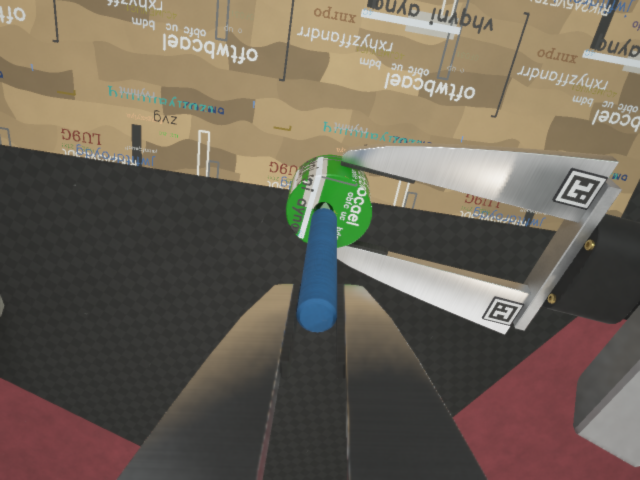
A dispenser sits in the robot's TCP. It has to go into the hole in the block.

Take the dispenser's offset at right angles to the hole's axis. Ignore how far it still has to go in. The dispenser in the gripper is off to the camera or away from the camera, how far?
To the camera, 3.7 mm.
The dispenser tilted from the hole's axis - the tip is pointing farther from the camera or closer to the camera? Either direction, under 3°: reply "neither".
farther
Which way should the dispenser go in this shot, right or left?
It should go left.
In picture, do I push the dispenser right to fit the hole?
No
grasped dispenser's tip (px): [325, 204]
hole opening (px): [323, 210]
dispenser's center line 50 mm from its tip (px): [321, 250]
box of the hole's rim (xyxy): [313, 201, 333, 219]
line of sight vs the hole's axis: 30°
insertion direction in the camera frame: [0.04, -0.56, 0.83]
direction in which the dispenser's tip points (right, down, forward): [0.04, -0.41, 0.91]
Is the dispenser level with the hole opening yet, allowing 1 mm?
yes
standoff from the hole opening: 0.0003 m
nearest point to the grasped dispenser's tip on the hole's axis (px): [323, 210]
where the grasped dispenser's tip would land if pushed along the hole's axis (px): [325, 204]
